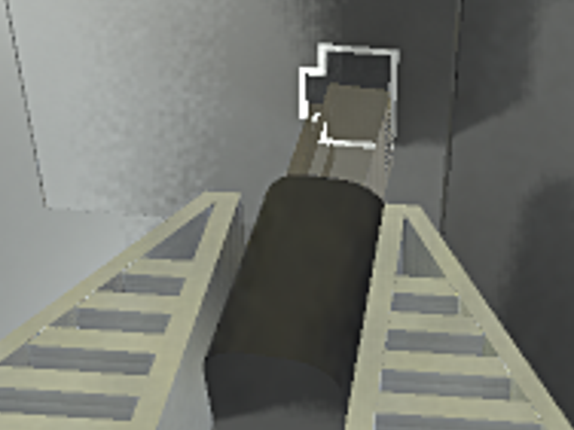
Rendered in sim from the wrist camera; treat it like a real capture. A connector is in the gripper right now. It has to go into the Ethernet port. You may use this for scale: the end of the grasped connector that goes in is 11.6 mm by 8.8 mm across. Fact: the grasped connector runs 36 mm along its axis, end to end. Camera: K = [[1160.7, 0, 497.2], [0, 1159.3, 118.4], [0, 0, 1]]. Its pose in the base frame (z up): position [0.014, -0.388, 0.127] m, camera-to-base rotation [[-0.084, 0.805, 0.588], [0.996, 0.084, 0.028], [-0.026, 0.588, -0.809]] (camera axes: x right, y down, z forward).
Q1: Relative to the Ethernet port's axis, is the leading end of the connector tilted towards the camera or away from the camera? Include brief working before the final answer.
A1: If it were straight, the connector would be seen about 37° from end-on
It's seen about 46° from end-on
Its tail end leans 46 - 37 = 9° away from the camera, so its leading end points towards the camera
So: towards
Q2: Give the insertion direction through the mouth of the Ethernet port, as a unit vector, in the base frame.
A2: [0.00, 0.00, -1.00]
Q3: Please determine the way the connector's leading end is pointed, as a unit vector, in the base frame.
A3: [-0.15, 0.09, -0.98]
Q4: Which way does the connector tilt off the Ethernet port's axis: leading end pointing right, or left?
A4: right
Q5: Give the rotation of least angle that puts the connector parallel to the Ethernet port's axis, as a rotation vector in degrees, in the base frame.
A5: [-5, -8, 0]
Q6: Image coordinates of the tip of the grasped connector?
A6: (362, 124)
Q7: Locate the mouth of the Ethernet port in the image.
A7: (357, 98)
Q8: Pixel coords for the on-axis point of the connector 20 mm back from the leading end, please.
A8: (318, 266)
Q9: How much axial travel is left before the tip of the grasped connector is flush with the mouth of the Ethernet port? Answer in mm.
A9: 2.9 mm
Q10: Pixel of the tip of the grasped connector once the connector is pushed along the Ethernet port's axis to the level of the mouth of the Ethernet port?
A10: (365, 109)
